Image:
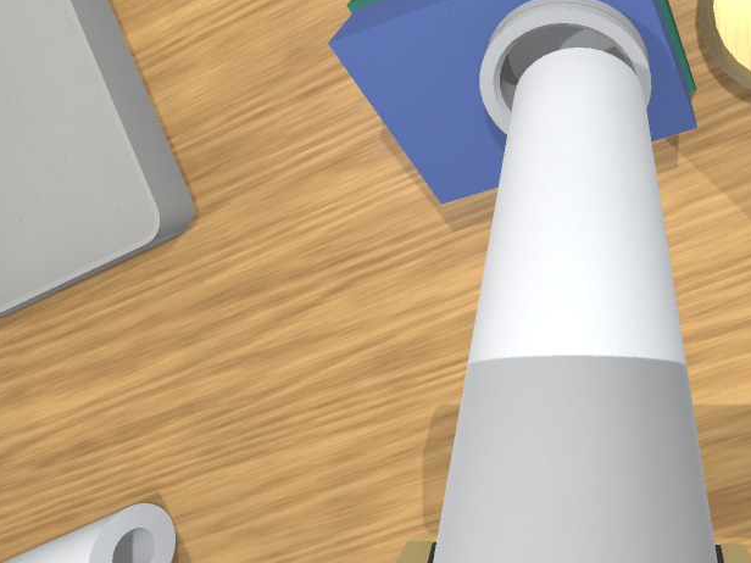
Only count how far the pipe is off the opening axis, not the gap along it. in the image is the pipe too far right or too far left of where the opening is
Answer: too far right
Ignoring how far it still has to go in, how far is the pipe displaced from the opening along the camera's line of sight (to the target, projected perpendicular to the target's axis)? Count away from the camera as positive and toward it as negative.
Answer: +3 mm
